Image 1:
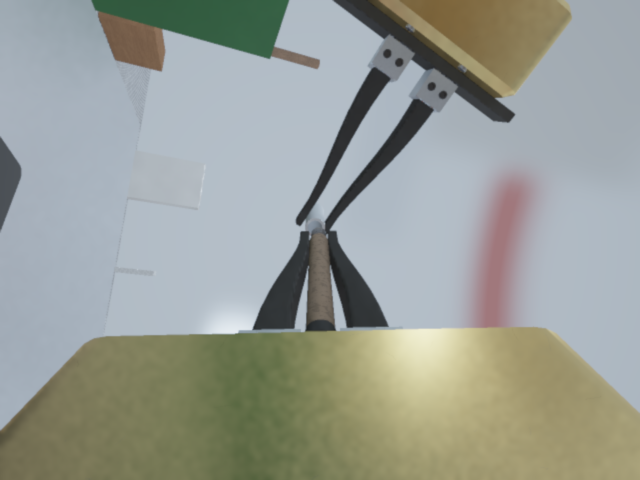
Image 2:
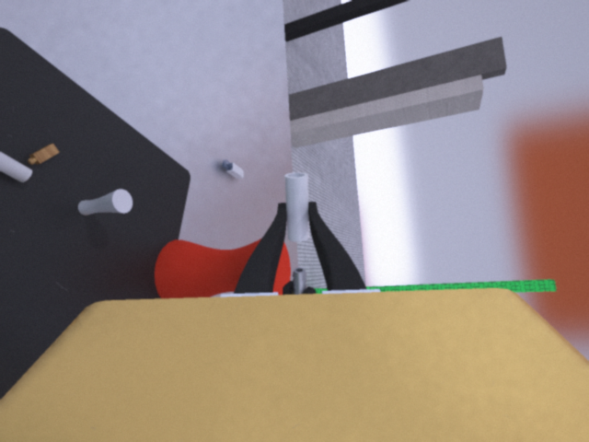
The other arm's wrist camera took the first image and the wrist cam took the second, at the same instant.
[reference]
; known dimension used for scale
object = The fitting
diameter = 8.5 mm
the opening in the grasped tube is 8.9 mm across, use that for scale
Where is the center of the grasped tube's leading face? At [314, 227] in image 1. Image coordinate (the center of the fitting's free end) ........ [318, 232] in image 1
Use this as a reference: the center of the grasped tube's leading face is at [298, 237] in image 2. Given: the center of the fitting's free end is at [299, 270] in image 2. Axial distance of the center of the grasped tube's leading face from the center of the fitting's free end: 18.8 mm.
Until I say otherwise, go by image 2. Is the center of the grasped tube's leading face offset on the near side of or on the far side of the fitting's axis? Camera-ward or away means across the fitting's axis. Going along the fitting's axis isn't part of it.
far side
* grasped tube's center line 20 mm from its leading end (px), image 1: [315, 218]
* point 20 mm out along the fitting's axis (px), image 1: [318, 222]
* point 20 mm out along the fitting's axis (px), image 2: [298, 238]
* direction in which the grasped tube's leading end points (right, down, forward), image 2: [0.03, 0.93, 0.36]
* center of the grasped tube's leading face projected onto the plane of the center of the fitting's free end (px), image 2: [299, 267]
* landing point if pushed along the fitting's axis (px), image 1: [314, 238]
